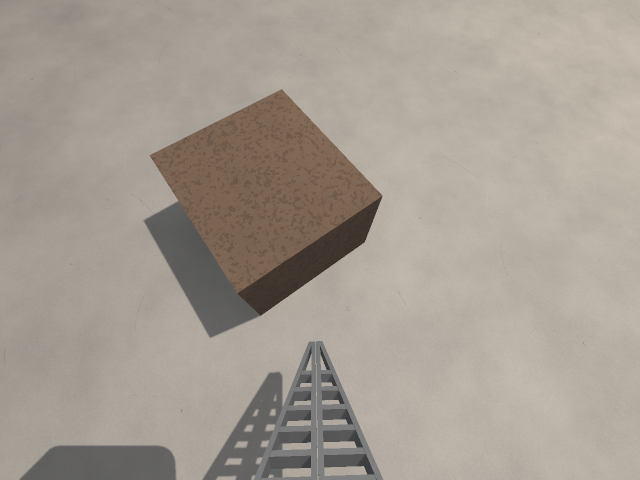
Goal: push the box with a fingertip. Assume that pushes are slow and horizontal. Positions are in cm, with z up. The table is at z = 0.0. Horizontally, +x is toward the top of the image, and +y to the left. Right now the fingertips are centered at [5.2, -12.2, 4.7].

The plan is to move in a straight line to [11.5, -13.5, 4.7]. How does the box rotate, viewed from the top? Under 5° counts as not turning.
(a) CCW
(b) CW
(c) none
a
